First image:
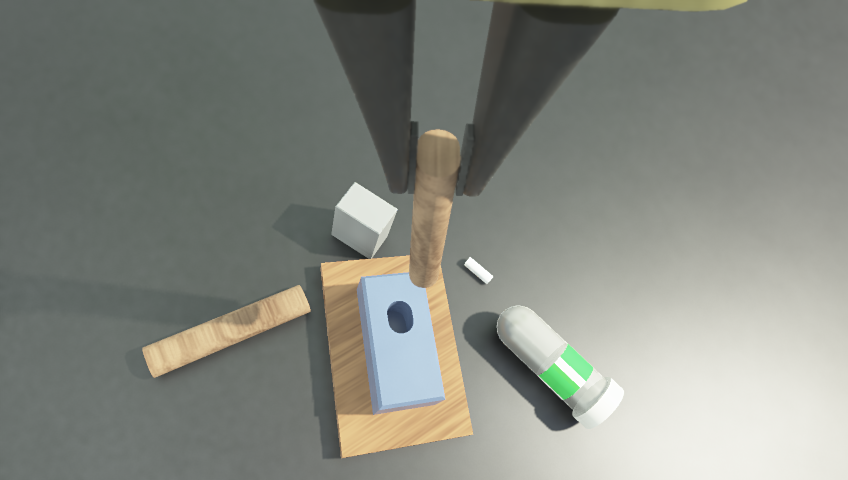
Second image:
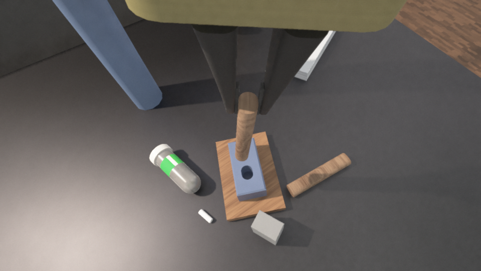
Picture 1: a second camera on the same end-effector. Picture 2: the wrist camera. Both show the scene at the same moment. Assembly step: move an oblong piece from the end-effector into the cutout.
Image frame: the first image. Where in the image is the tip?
(423, 269)

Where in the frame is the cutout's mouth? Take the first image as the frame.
(400, 316)

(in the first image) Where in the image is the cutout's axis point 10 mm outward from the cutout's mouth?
(403, 311)

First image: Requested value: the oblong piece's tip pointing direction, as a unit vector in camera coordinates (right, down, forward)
[-0.05, 0.45, 0.89]

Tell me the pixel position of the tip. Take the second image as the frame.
(241, 153)

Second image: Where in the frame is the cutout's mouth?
(247, 172)

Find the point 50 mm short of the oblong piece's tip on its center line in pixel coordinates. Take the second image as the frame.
(244, 129)

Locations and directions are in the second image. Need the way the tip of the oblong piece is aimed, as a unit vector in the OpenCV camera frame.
[-0.05, 0.45, 0.89]

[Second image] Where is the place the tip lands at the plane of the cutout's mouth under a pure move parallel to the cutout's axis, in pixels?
(247, 175)

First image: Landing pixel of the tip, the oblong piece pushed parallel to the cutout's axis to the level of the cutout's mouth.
(399, 309)

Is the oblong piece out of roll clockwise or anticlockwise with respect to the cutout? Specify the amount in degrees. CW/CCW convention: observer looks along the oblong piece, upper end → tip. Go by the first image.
clockwise, 11°

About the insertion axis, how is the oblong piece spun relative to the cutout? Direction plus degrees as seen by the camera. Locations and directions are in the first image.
CW 11°

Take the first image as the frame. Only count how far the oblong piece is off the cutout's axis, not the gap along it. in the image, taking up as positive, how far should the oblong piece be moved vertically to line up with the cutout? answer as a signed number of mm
-4.1 mm

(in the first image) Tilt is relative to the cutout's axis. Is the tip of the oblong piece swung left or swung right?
It's swung right.

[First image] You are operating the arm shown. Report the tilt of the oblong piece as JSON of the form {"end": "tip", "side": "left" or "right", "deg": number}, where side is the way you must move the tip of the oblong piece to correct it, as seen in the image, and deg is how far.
{"end": "tip", "side": "left", "deg": 9}

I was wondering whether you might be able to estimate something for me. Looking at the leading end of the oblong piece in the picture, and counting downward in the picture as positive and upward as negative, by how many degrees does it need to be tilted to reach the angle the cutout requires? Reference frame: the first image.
-3°

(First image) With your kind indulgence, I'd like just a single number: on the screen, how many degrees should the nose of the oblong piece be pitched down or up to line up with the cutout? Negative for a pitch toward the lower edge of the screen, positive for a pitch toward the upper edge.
+3°

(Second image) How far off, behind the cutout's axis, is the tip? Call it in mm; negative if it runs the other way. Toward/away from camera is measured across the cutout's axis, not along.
-4.2
